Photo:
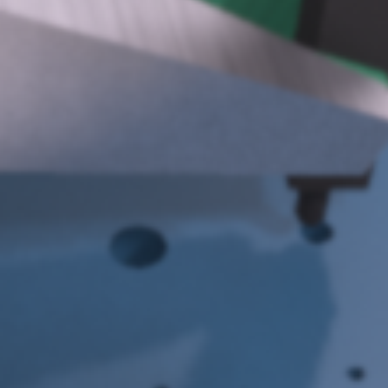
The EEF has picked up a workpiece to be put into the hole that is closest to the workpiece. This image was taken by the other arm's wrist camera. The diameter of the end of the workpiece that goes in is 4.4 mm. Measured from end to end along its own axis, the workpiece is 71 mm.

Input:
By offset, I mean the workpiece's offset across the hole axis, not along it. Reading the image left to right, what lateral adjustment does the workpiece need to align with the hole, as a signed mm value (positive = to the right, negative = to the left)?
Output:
+1.3 mm

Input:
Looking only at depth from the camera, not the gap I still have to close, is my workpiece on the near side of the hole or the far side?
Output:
It's on the near side.

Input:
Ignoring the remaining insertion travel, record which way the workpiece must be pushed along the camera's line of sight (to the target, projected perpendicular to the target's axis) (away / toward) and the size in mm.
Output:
Away, 1.6 mm

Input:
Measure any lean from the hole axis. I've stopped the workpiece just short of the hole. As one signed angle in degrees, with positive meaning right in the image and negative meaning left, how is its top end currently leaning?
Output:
4°

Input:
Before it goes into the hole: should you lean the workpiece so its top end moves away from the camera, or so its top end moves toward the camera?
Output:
toward

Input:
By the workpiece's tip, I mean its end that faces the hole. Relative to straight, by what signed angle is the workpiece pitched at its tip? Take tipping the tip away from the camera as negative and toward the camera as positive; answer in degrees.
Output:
+3°

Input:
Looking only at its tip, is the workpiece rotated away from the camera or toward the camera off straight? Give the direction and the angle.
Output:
Toward the camera, 3°
